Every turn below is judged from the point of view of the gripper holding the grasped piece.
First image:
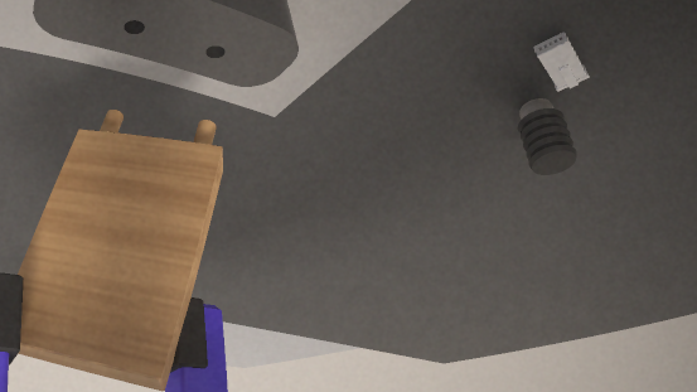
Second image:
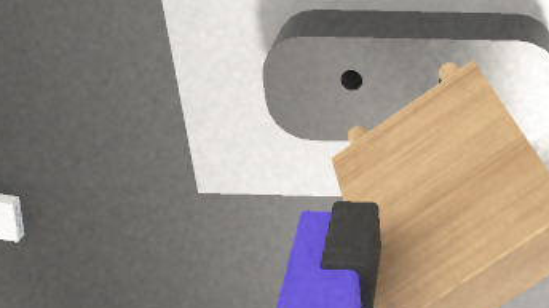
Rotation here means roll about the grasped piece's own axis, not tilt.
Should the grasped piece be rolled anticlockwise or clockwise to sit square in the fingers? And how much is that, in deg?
clockwise, 32°
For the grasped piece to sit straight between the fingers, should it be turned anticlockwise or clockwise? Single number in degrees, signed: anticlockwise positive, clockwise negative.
-32
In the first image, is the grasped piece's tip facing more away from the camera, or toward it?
away
